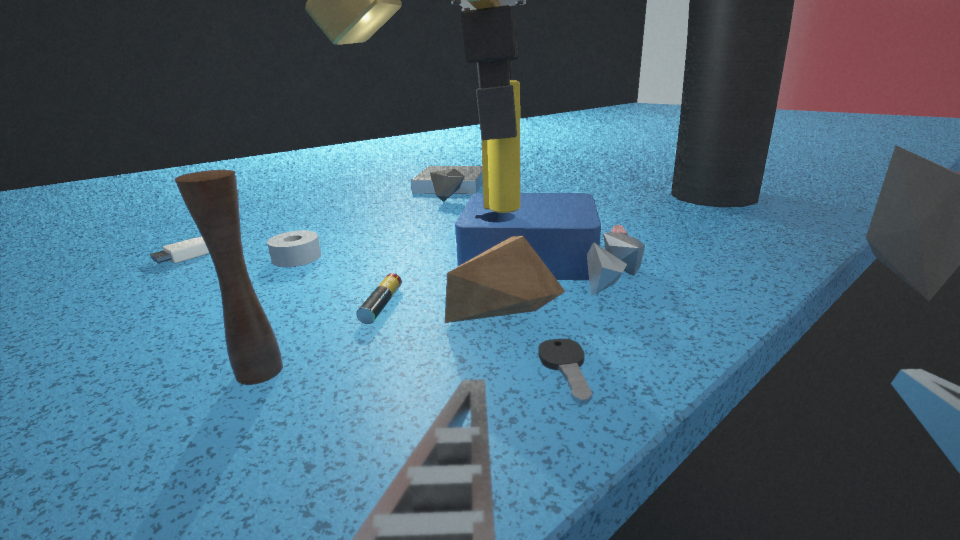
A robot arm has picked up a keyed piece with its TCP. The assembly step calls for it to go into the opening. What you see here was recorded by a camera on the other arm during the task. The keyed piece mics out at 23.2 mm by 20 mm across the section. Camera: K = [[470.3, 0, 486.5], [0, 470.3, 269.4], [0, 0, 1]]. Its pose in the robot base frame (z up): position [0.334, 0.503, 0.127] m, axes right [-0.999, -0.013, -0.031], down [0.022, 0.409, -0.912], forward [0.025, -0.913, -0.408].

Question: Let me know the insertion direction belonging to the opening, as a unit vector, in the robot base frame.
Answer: [0.00, 0.00, -1.00]

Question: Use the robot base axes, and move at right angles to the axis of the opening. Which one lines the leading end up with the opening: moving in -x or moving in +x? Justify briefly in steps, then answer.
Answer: Move right ≈ -4.5 mm, along [-1.00, 0.01, 0.00]
Move away from the camera ≈ 0.2 mm, along [-0.01, -1.00, 0.00]
x: -4.5 × -1.0 + 0.2 × -0.01 = 4.5 mm
So: +x

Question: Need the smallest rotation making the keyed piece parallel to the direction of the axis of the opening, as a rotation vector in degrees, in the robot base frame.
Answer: [0, 0, 0]

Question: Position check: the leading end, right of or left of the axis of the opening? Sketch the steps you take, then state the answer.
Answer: Leading end at (504, 208), opening at (497, 216)
Gap along the axis ≈ 5.3 mm
Pushed straight in, it lands at (504, 216)
Its miss has a component of 7.0 px right
Scale that way ≈ 1.55 px/mm
Offset = 7.0 / 1.55 = 4.5 mm
So: Right

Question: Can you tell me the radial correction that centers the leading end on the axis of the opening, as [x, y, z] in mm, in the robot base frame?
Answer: [4.5, -0.2, 0.0]

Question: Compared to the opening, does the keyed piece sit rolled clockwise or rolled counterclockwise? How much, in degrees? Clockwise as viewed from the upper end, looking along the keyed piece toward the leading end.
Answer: Counterclockwise, 2°

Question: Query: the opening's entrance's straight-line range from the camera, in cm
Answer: 30.6 cm

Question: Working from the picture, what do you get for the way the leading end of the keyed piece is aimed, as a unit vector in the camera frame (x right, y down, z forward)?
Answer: [0.03, 0.91, 0.41]

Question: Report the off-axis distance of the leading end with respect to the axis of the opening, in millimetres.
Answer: 4.6 mm
